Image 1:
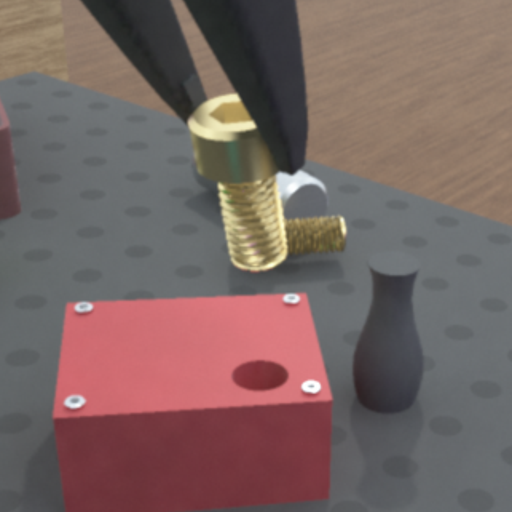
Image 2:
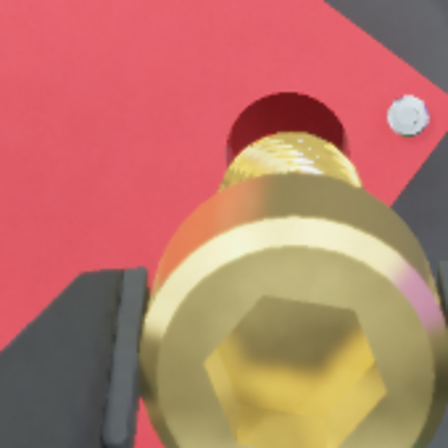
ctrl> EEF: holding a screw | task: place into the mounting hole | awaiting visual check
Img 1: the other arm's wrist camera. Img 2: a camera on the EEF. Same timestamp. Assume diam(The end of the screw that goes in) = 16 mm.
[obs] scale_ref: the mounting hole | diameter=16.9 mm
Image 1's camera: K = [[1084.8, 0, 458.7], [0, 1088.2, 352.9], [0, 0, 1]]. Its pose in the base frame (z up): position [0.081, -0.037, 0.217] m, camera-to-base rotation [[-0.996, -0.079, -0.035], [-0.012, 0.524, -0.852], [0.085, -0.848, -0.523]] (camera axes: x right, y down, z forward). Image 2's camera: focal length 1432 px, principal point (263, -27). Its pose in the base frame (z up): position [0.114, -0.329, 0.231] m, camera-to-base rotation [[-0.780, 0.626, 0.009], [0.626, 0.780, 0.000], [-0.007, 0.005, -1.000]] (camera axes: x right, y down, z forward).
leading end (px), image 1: (259, 256)
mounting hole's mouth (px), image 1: (260, 375)
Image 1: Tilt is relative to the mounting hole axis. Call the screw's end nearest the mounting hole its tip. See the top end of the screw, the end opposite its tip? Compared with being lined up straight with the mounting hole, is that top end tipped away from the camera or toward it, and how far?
Toward the camera, 6 degrees.
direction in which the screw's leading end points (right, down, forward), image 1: [0.02, 0.78, 0.62]
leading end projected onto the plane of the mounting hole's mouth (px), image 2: (287, 152)
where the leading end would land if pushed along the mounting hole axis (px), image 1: (260, 375)
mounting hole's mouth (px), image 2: (287, 154)
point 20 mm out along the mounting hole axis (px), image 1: (259, 317)
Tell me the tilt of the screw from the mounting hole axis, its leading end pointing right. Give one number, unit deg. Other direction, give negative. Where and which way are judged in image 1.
7
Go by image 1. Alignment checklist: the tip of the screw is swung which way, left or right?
right
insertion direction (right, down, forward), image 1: [-0.09, 0.85, 0.52]
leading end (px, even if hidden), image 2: (291, 200)
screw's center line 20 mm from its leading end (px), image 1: (249, 193)
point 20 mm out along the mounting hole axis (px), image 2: (289, 175)
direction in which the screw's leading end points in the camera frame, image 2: [0.01, -0.16, 0.99]
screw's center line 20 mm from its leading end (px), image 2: (292, 267)
